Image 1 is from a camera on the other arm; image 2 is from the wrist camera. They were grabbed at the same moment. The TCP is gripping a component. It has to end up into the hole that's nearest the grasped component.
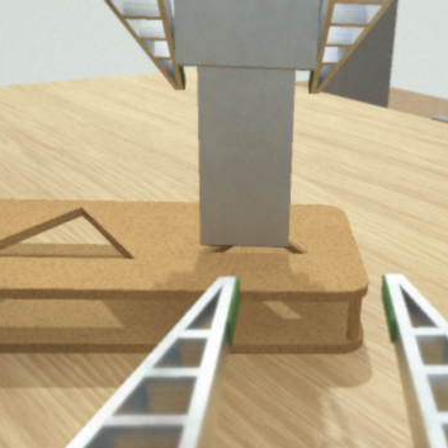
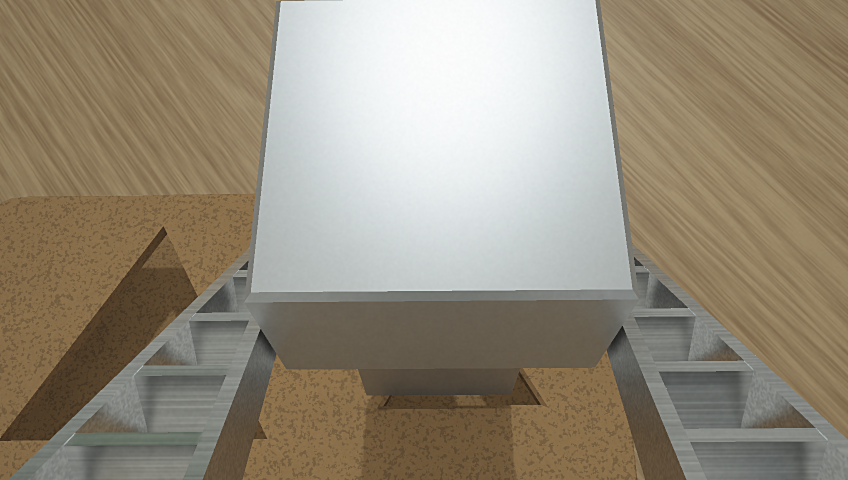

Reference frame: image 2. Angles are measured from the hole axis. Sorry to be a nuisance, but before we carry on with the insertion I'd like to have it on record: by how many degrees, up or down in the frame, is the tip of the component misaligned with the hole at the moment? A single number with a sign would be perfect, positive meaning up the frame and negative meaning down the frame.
-2°
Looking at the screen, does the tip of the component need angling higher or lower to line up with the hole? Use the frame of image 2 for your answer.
Higher
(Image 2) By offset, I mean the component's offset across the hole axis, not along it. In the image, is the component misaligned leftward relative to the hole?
Yes
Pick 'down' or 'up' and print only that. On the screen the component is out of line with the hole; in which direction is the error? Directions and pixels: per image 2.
up
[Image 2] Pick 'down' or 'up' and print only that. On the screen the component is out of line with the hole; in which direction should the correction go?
down
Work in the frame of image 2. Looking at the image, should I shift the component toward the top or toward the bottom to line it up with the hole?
Shift it toward the bottom of the image.
